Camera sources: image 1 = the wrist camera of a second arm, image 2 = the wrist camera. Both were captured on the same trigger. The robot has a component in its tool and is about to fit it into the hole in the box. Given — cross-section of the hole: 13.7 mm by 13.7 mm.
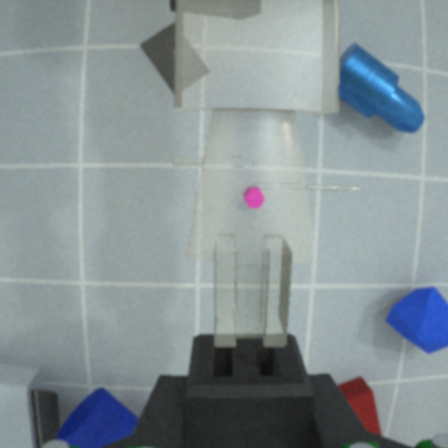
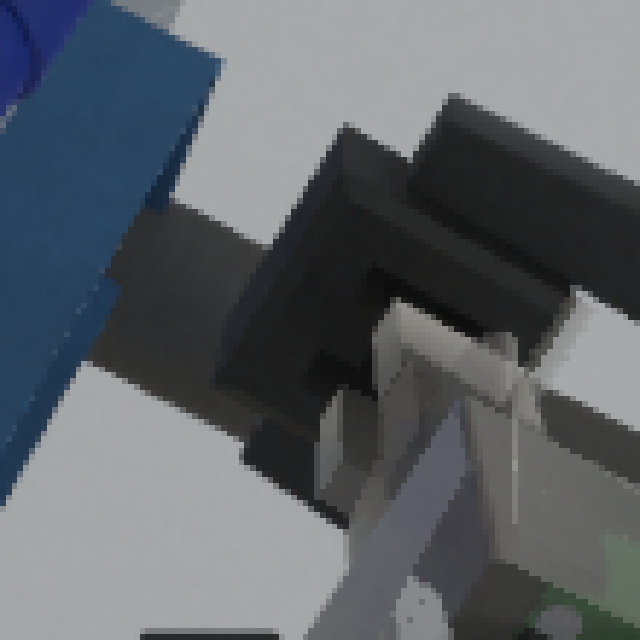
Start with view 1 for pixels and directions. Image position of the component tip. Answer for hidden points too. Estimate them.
(248, 331)
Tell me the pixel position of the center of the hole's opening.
(245, 359)
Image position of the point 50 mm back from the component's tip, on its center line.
(255, 65)
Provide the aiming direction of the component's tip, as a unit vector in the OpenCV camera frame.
[-0.01, 0.97, 0.26]
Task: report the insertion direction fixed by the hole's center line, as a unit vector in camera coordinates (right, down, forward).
[0.00, 0.97, 0.25]
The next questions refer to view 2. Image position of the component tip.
(422, 393)
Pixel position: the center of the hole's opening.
(399, 361)
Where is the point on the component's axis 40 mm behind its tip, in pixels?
(449, 590)
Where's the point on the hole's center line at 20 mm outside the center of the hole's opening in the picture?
(405, 441)
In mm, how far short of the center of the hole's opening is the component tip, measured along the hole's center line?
7 mm
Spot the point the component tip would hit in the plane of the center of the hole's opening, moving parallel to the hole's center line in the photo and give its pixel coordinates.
(419, 366)
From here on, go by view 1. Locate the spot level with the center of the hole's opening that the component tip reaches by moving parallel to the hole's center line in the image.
(247, 363)
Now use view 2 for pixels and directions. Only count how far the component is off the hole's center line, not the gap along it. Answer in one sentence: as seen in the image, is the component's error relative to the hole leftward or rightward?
Its error is rightward.
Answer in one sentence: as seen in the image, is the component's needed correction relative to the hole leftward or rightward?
Its needed correction is leftward.
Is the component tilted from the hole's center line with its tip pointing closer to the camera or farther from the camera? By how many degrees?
0 degrees
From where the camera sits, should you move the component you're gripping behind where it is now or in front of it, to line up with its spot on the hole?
In front
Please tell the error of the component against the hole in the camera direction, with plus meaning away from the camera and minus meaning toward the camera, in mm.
+1 mm
